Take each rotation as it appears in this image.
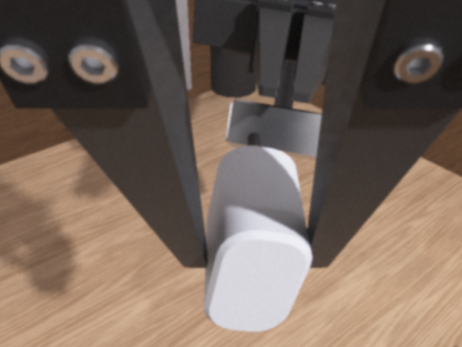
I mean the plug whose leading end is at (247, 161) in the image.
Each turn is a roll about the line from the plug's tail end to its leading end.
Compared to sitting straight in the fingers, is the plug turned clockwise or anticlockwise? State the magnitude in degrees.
clockwise, 13°

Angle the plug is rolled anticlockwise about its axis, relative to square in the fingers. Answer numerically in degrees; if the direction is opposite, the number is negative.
-13
